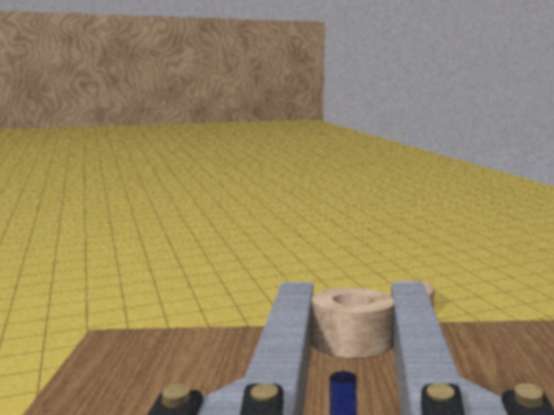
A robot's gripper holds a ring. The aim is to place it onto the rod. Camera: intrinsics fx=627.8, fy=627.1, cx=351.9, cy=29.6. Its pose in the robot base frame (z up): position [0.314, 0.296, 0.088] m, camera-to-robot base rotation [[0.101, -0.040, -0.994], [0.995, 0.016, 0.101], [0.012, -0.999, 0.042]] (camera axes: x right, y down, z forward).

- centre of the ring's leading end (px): [351, 342]
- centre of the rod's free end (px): [343, 377]
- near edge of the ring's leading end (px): [351, 358]
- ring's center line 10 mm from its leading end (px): [353, 299]
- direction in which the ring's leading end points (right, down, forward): [-0.04, 0.99, -0.13]
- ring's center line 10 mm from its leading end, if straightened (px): [352, 300]
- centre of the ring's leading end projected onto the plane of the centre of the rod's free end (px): [351, 372]

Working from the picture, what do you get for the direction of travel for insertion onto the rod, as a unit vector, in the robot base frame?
[0.00, 0.00, -1.00]

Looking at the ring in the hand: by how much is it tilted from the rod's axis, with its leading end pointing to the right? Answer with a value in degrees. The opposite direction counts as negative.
-1

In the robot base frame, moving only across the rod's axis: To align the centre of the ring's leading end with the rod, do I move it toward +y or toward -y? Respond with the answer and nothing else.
-y

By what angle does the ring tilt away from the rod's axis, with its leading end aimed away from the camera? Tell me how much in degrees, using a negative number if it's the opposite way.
-5

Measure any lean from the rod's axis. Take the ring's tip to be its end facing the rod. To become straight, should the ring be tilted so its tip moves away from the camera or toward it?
It should be tilted so its tip moves away from the camera.

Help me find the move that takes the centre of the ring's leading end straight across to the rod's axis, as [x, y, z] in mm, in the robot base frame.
[2.4, -2.1, 0.0]

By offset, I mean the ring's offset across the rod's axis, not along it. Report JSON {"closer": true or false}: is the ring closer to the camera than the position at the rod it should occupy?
{"closer": false}

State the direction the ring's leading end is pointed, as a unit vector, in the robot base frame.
[0.08, -0.03, -1.00]

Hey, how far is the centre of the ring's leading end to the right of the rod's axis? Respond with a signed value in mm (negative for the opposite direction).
1.9
